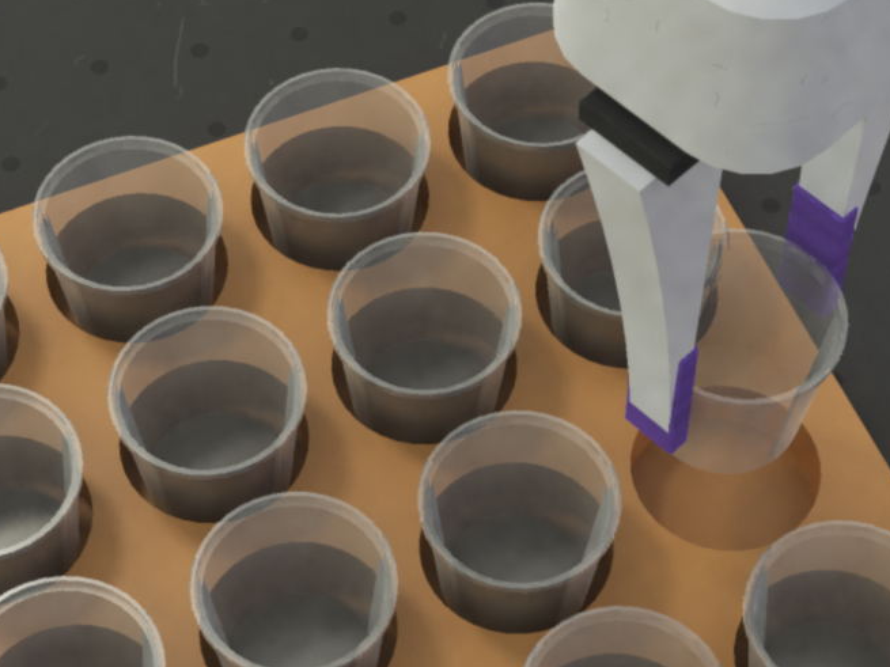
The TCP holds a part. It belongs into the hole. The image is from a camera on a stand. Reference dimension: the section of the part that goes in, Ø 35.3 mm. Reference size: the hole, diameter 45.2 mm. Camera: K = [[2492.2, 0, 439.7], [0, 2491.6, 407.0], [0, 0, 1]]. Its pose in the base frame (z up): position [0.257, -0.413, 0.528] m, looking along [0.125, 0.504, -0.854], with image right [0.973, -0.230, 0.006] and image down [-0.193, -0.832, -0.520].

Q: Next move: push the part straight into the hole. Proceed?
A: Yes. It's lined up and straight, so push it straight in.
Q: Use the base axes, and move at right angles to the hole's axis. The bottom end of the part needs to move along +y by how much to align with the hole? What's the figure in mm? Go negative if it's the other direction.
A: -3.4
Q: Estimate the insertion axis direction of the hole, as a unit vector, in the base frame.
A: [0.00, 0.00, -1.00]
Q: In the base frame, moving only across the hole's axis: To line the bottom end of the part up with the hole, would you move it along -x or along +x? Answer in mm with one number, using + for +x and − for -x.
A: +2.0
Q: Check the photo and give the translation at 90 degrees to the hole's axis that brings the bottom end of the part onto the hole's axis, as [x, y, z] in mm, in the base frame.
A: [2.0, -3.4, 0.0]
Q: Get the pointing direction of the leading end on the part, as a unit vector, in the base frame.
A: [-0.01, 0.00, -1.00]
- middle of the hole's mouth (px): (725, 466)
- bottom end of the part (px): (723, 407)
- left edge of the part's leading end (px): (647, 392)
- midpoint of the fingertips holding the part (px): (733, 360)
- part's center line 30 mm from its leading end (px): (737, 335)
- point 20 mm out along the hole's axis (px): (734, 423)
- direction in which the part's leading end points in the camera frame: [-0.01, 0.52, 0.85]
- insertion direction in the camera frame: [-0.01, 0.52, 0.85]
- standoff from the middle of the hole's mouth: 22.4 mm
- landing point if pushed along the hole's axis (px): (713, 456)
